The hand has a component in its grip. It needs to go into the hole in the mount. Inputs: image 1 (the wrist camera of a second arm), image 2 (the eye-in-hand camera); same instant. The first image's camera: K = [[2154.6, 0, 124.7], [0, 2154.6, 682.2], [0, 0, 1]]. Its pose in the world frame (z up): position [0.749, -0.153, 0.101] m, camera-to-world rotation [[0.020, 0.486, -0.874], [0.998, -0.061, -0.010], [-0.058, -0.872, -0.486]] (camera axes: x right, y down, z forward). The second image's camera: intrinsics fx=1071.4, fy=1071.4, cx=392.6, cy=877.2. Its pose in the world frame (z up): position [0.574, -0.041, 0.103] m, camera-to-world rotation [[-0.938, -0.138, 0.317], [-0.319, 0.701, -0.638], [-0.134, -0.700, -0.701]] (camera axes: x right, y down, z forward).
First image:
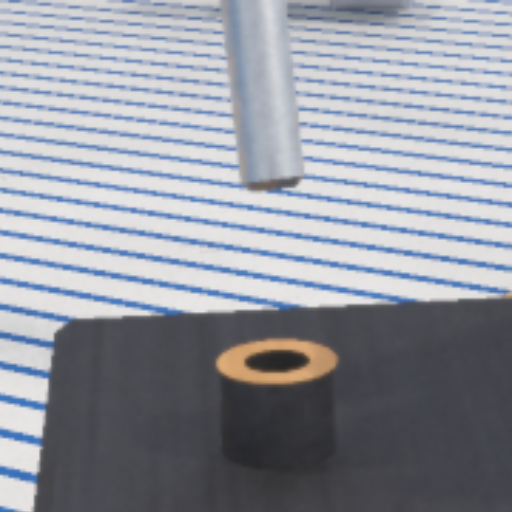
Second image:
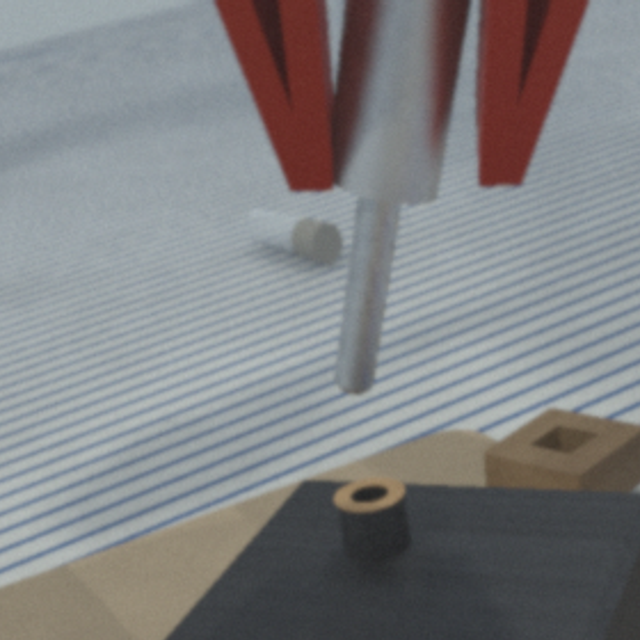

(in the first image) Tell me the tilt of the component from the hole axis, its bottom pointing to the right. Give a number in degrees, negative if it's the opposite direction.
5.0
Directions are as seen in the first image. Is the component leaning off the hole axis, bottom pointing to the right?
yes
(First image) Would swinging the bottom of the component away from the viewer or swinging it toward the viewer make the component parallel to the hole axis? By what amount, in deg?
16.9 degrees away
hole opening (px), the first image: (276, 361)
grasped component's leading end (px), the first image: (273, 189)
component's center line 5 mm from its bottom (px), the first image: (264, 106)
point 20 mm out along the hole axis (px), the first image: (268, 46)
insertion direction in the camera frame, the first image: [0.06, 0.87, 0.49]
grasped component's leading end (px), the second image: (352, 388)
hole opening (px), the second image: (369, 494)
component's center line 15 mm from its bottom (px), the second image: (376, 222)
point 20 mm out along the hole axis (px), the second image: (337, 294)
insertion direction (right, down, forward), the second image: [0.13, 0.70, 0.70]
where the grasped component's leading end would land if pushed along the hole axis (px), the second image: (369, 494)
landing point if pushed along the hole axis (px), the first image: (278, 361)
